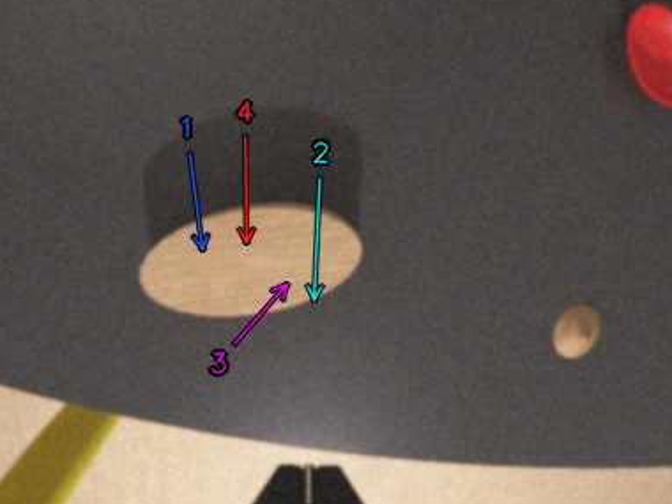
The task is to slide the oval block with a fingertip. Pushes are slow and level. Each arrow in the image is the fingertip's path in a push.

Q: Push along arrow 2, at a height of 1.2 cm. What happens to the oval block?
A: It slides, and turns clockwise by about 45° (seen from above).
